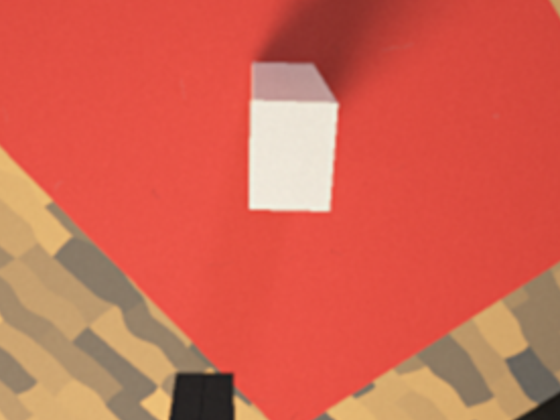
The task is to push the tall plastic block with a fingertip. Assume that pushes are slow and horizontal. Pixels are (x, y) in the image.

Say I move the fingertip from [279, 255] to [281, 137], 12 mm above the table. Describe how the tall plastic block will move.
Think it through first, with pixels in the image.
In the image, it goes mostly up.
The center of mass is at [285, 126]. Projected to the push's height, it's at [282, 110].
The push's line passes through the center of mass.
Pushing up, through the center of mass, slides it with almost no turn.
Answer: It slides along with almost no turn.
